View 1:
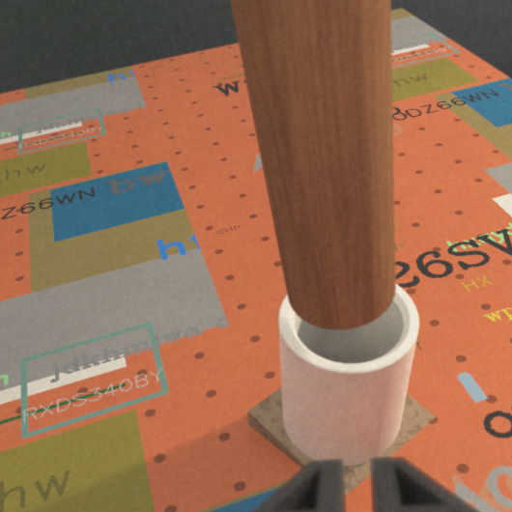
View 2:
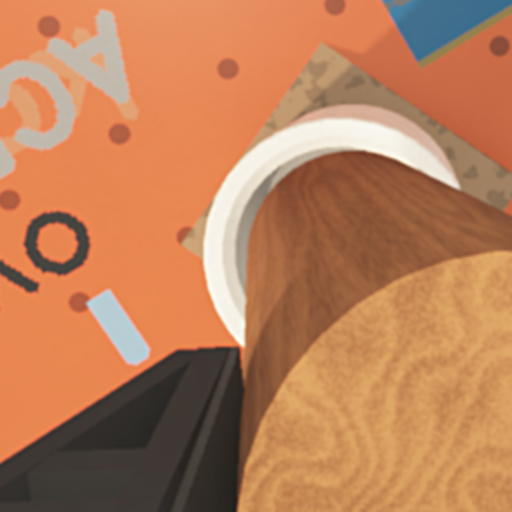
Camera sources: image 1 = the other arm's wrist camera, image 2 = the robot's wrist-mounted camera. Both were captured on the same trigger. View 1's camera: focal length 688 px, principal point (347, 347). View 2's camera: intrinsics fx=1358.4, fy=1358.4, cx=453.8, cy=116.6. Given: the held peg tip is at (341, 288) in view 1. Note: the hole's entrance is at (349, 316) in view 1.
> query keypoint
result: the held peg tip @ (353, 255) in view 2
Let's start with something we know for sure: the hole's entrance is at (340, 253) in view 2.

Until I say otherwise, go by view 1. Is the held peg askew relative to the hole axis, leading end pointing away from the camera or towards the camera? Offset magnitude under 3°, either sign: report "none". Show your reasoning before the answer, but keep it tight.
Leading end at (341, 288)
50 mm back along its center line: (325, 131)
If it were straight, that would be at (350, 130)
The difference has a component of 1.6 px towards the camera
At about 2.55 px/mm, that's 1.6 / 2.55 = 0.6 mm
Its back end leans asin(0.6 / 50) = 1° that way, so its leading end points away from the camera
Final answer: none

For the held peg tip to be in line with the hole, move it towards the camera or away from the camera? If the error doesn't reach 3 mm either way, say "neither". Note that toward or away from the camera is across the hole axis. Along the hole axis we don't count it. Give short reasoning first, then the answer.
Leading end at (341, 288), hole at (349, 316)
Gap along the axis ≈ 12.6 mm
Pushed straight in, it lands at (339, 319)
Its miss has a component of 3.1 px towards the camera
Scale that way ≈ 2.53 px/mm
Offset = 3.1 / 2.53 = 1.2 mm
Final answer: neither

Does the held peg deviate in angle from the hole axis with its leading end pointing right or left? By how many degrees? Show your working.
Leading end at (341, 288)
50 mm back along its center line: (325, 131)
If it were straight, that would be at (350, 130)
The difference has a component of 25.3 px left
At about 4.5 px/mm, that's 25.3 / 4.5 = 5.6 mm
Its back end leans asin(5.6 / 50) = 6° that way, so its leading end points right
Final answer: 6° right

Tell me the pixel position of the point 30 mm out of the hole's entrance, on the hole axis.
(354, 239)

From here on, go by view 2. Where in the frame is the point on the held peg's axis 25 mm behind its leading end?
(368, 279)

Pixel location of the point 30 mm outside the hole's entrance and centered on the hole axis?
(329, 287)

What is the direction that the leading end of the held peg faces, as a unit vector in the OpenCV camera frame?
[-0.15, -0.02, 0.99]

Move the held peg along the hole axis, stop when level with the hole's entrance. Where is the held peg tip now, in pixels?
(356, 242)
